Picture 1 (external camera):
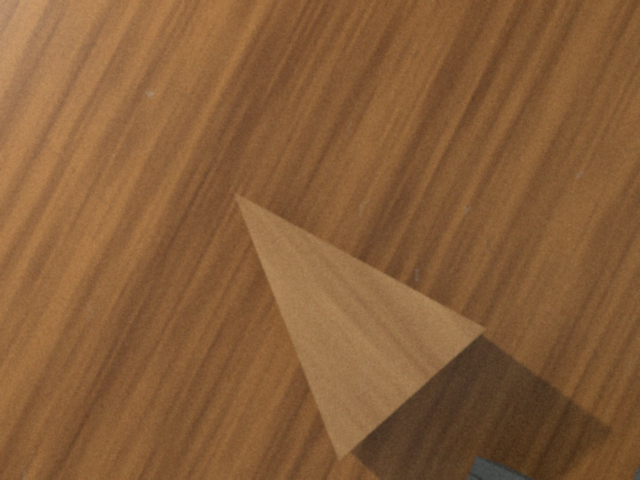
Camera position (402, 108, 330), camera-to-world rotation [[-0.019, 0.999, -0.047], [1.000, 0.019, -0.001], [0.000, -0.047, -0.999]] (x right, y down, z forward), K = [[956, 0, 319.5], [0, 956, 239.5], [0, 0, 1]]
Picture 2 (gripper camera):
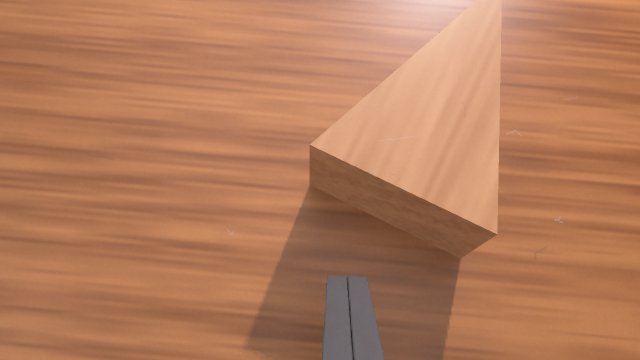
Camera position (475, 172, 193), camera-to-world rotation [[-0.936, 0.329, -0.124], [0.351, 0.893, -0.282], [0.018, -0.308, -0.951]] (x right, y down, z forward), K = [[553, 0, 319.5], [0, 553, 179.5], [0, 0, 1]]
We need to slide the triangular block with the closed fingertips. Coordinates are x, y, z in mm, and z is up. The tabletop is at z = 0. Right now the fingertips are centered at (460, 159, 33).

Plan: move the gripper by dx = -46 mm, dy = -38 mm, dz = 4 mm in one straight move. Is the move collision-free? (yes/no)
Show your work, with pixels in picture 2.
Path of the gripper's tip: (346, 294) to (440, 123)
Height above the table: 33 mm to 37 mm
After 28 mm, a finger hits the triangular block at (412, 193).
Answer: no
